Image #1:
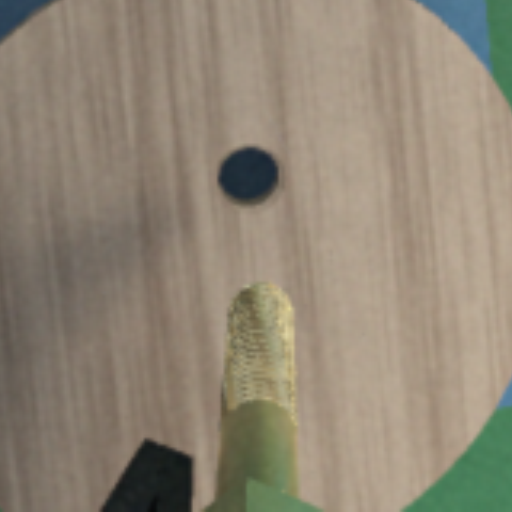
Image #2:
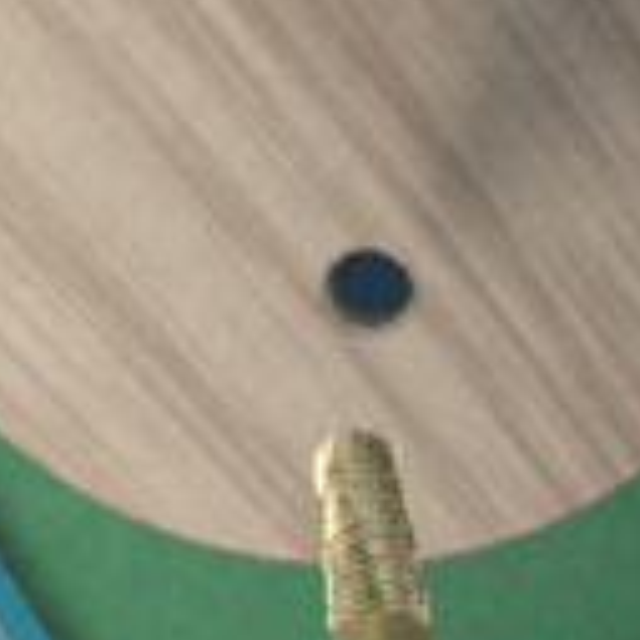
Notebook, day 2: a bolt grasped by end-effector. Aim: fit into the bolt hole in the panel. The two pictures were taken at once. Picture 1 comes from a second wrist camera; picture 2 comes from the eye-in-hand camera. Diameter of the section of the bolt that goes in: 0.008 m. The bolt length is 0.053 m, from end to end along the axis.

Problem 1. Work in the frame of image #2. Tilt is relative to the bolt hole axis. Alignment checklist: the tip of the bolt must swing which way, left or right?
right
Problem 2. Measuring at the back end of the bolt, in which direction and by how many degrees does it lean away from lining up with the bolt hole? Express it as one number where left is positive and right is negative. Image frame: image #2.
-8.1°
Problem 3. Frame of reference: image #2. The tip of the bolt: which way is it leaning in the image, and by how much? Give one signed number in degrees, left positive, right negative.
8.1°
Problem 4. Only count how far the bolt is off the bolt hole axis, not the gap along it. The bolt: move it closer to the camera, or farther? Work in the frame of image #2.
Farther
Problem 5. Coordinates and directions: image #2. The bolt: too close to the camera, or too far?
Too close
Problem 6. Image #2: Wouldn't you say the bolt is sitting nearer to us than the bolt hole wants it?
Yes
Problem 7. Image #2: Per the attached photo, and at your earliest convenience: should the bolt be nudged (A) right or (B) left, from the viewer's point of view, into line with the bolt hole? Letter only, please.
B
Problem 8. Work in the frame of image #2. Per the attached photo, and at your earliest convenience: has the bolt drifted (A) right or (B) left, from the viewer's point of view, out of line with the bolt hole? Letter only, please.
A
